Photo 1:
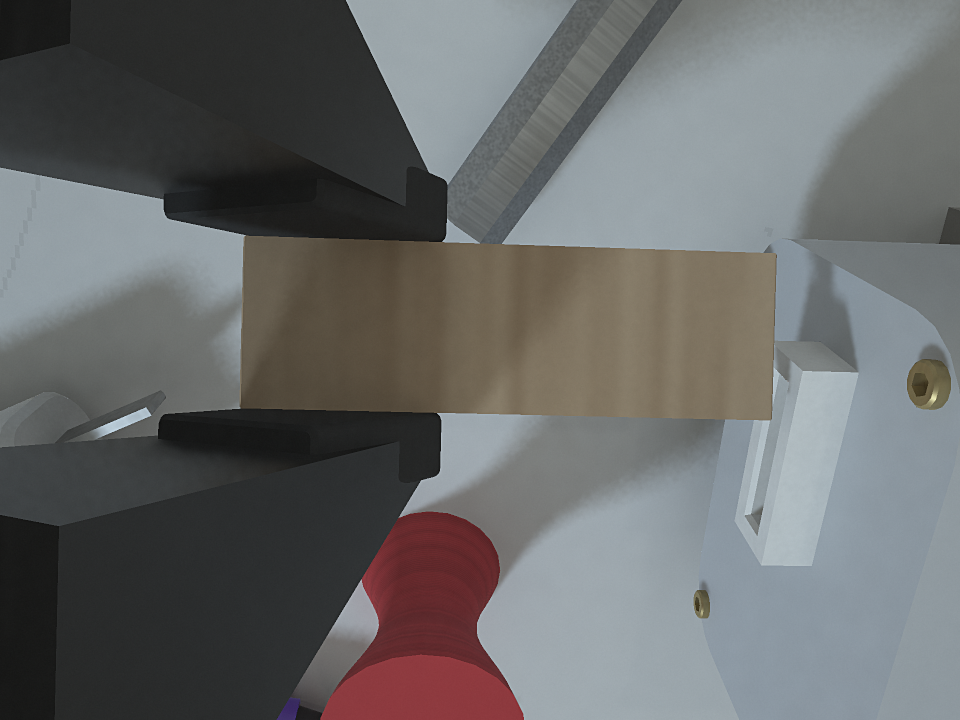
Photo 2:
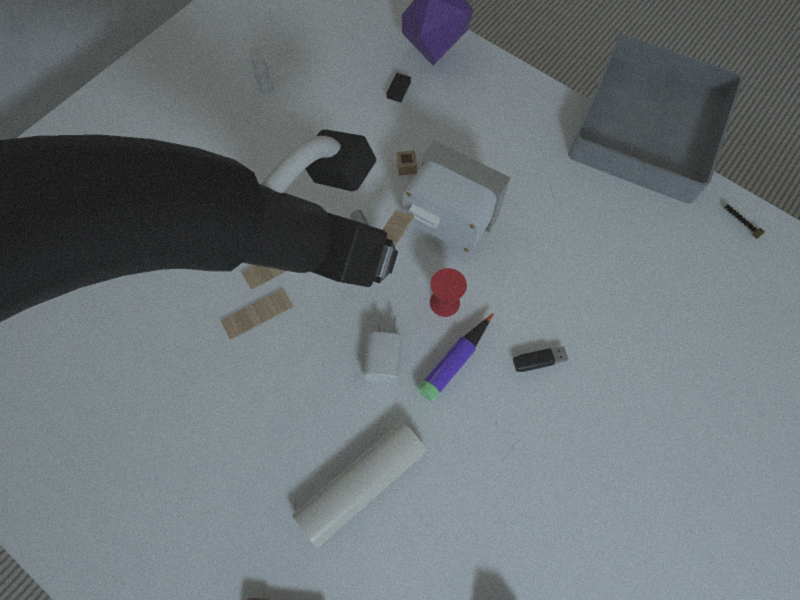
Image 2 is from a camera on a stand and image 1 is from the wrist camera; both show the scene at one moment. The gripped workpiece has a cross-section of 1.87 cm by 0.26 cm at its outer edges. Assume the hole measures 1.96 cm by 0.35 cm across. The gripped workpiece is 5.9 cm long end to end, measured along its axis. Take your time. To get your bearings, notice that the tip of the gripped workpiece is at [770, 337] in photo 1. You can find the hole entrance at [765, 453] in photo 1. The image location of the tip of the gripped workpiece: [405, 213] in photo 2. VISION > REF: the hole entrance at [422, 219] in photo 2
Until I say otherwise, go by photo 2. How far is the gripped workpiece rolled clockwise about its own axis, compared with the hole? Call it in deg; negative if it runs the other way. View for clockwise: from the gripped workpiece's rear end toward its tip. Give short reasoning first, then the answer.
Across its tip, its midline runs from [396, 210] to [414, 215]
Matched to the hole, that would run from [395, 208] to [414, 218]
So it's rolled about 21° anticlockwise
So: -21
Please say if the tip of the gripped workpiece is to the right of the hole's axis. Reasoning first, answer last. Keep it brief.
Tip at [405, 213], hole at [422, 219]
Gap along the axis ≈ 2.4 mm
Pushed straight in, it lands at [406, 211]
Its miss has a component of 17.6 px to the left
Scale that way ≈ 1.19 px/mm
Offset = 17.6 / 1.19 = 14.8 mm
So: No
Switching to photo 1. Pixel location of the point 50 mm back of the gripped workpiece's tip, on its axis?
[327, 324]
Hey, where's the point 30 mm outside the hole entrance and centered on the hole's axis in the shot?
[519, 448]
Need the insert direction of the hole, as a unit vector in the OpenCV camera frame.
[1.00, 0.03, 0.05]
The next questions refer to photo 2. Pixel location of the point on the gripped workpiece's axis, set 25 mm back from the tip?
[390, 235]
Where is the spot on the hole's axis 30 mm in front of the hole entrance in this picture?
[404, 246]
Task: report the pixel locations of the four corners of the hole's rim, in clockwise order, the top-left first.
[412, 213], [432, 223], [432, 225], [412, 215]
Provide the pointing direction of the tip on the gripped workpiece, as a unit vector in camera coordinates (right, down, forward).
[0.50, -0.79, 0.34]
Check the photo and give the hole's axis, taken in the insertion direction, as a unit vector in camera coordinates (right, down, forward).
[0.50, -0.79, 0.34]
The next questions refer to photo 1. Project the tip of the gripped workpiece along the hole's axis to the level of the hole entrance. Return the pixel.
[790, 337]
